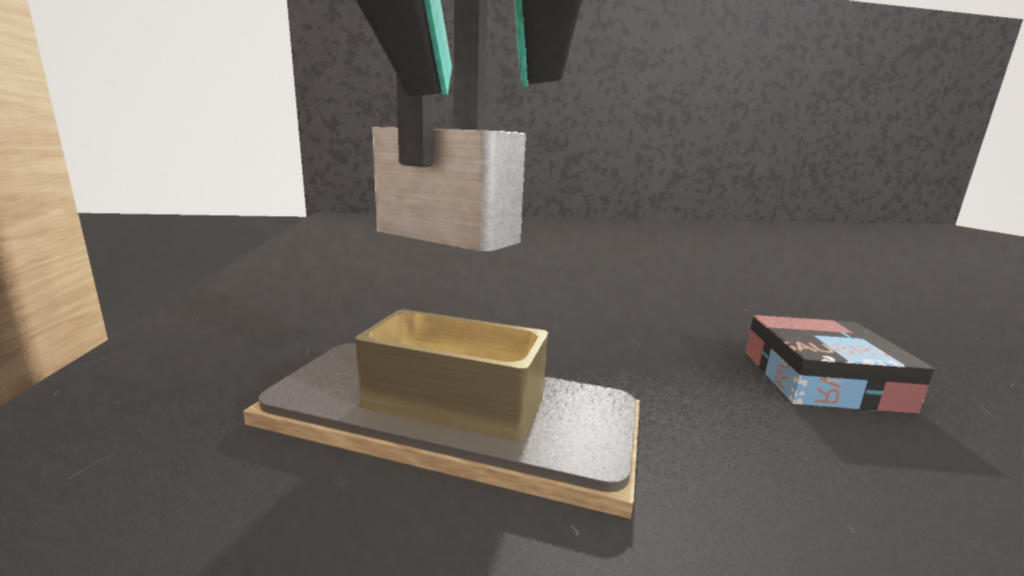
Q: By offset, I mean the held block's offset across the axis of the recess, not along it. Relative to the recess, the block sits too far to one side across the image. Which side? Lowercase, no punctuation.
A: left
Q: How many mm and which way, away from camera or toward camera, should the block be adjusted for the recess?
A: 17.5 mm toward the camera.
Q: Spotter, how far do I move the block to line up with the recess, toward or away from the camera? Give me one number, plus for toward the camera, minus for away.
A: +17.5 mm
